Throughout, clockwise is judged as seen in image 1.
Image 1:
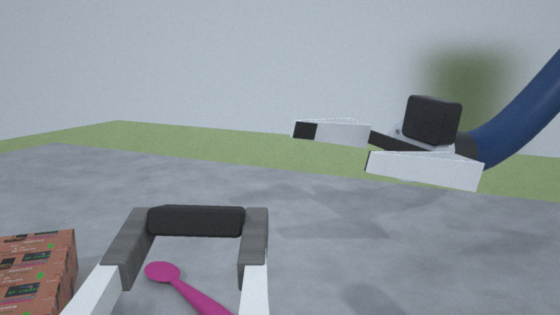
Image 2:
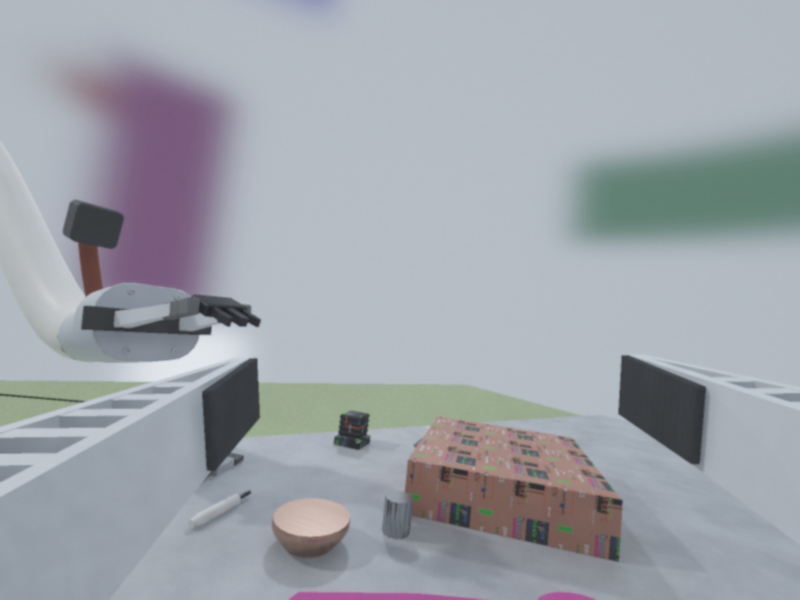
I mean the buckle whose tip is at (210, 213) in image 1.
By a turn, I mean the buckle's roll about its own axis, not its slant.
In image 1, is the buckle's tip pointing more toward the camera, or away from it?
away
